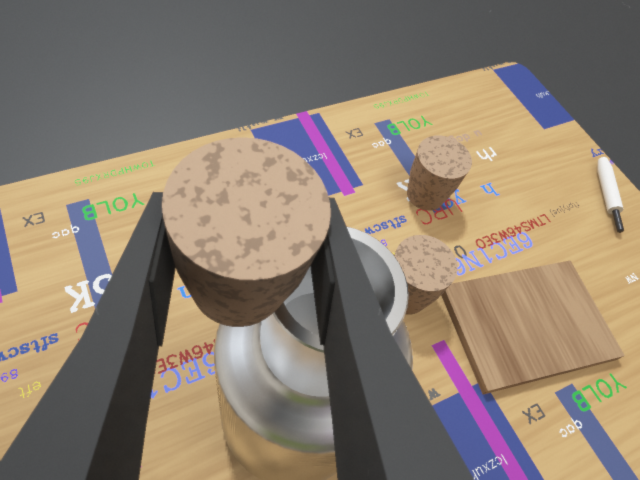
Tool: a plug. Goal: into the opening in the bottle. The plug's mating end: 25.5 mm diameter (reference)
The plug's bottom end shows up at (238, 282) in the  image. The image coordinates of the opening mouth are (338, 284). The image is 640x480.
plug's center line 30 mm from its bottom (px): (248, 208)
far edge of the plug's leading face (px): (248, 242)
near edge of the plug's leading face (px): (227, 326)
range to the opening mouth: 11.9 cm
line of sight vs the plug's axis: 24.0°
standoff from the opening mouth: 3.6 mm
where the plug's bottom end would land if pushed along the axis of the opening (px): (238, 289)
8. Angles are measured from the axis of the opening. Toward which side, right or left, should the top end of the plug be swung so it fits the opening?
left
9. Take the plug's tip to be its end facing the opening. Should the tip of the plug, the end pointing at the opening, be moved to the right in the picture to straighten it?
Yes
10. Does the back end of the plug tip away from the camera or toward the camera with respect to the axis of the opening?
toward
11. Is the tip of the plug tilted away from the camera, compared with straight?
Yes
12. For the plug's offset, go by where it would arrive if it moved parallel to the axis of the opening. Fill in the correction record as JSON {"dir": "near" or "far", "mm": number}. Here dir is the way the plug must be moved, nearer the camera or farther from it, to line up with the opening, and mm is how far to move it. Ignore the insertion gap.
{"dir": "far", "mm": 5.6}
